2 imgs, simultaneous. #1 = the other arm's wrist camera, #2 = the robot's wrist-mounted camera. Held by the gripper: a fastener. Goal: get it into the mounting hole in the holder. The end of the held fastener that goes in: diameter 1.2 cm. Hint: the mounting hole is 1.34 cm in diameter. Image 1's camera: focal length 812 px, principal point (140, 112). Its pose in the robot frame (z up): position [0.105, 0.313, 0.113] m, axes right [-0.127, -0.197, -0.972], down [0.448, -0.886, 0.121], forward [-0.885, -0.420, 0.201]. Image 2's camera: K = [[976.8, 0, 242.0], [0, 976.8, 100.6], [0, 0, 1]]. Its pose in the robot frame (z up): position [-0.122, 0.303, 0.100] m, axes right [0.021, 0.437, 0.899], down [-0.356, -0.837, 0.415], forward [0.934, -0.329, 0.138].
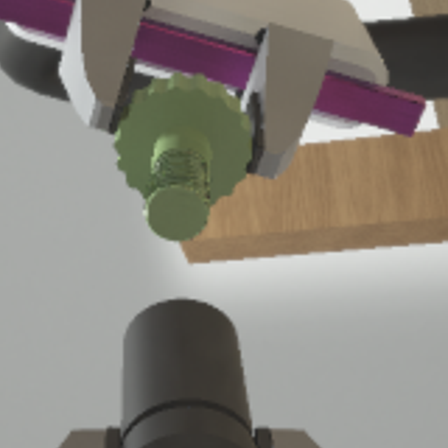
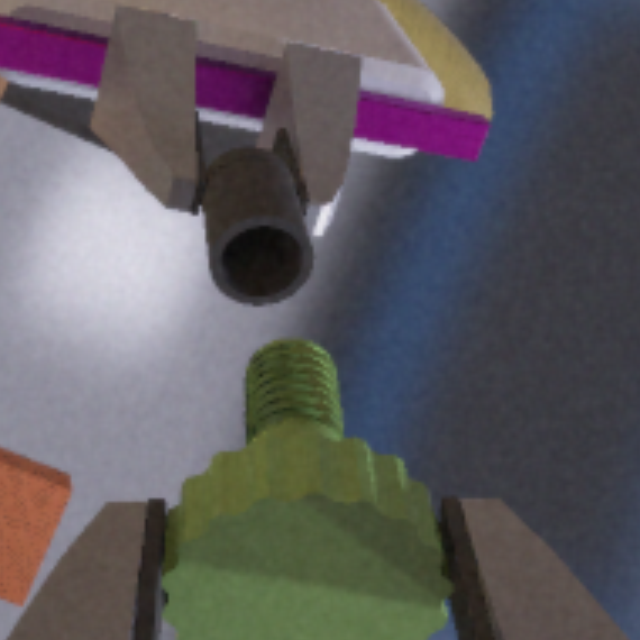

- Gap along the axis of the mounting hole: 30.2 mm
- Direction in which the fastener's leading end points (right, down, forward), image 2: [0.00, -0.41, 0.91]
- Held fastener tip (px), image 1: (176, 215)
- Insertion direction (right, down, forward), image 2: [-0.10, -0.41, 0.91]

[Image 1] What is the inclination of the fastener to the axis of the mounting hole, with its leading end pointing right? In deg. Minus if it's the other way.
-5

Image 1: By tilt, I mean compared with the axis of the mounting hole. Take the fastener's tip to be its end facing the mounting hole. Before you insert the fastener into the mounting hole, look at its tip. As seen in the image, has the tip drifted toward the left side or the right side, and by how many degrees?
The left side, 5 degrees
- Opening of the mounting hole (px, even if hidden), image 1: (180, 344)
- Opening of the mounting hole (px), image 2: (261, 262)
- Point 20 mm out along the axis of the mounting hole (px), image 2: (278, 341)

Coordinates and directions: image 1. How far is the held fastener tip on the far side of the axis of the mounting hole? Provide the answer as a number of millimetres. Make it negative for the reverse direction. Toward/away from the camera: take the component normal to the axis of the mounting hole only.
-2.9

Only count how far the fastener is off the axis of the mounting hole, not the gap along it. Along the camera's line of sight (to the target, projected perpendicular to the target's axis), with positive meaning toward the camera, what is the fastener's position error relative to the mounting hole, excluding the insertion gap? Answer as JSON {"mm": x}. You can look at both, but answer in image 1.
{"mm": 2.9}
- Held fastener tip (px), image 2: (290, 372)
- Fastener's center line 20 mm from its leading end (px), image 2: (298, 492)
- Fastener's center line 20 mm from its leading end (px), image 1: (181, 163)
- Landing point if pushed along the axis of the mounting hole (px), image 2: (263, 245)

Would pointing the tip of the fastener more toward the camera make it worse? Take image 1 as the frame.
Yes

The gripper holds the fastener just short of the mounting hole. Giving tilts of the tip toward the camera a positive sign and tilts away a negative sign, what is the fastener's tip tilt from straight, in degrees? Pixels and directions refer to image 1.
+2°
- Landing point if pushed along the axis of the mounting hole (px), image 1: (185, 328)
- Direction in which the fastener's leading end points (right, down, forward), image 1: [-0.09, 0.40, -0.91]
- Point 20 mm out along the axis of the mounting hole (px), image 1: (175, 263)

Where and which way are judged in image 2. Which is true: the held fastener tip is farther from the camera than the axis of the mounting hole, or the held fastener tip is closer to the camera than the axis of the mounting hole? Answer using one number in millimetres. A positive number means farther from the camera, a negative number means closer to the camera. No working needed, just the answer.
-2.9

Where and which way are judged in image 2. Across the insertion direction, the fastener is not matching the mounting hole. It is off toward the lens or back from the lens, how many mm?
Toward the lens, 2.9 mm.
